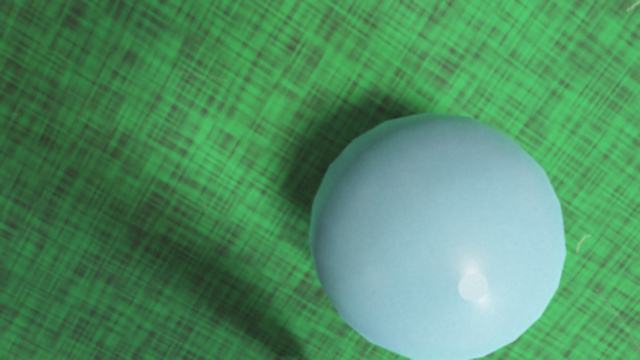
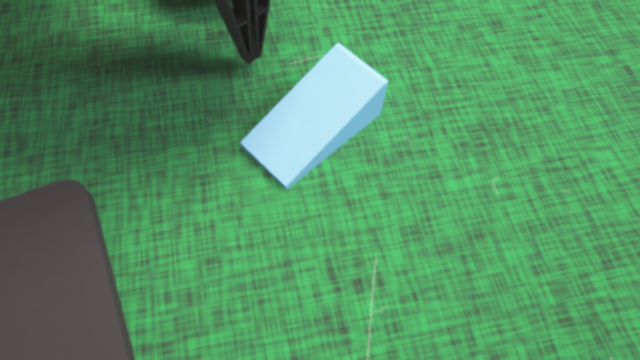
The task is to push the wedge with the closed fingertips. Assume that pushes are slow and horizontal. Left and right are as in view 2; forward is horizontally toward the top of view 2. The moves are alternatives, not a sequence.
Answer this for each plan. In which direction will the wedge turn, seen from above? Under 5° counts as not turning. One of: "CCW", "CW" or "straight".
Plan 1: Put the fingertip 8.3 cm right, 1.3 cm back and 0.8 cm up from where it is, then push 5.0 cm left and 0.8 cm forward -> CCW
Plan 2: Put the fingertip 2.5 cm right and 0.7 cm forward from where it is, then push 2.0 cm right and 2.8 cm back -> CW
